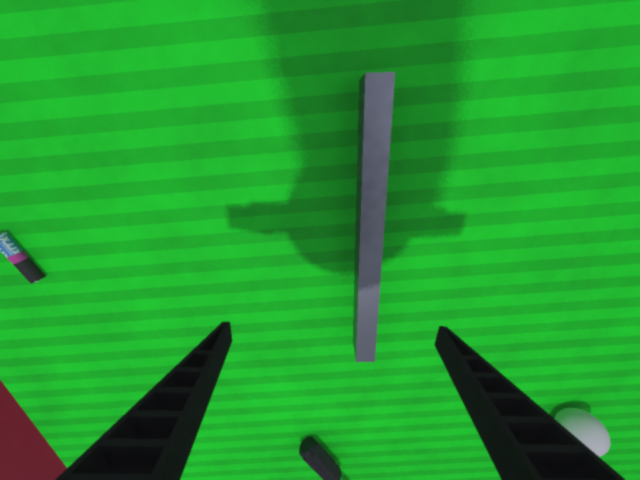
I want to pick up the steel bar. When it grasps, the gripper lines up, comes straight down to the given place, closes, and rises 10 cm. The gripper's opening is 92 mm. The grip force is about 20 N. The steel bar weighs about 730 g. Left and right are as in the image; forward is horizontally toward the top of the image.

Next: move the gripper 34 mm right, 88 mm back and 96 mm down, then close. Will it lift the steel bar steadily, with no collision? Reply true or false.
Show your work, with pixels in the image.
Open fingertips: (313, 333) and (415, 335)
Their height above the table: 12 mm
Way in: clear.
The fingers overlap it by 13 mm from their tips.
Width at the pads: 16 mm
Once gripped, the pads press on it head-on.
Weight: about 730 g
Center of mass: (368, 242), 91 mm horizontally from the middle of where it's gripped
That's more twist than the pads can resist.
Answer: false

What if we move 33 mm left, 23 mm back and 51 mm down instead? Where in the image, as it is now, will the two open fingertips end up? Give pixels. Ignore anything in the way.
(208, 303) and (349, 307)

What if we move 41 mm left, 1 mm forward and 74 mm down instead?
(203, 255) and (335, 258)

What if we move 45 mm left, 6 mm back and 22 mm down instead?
(160, 311) and (334, 315)

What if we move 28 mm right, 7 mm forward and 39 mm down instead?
(299, 273) and (460, 277)

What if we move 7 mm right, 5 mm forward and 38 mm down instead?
(262, 277) and (424, 281)

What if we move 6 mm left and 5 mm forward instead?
(215, 322) and (424, 327)

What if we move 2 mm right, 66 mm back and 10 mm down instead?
(254, 410) and (414, 412)

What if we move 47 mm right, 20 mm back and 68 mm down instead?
(330, 285) and (459, 288)
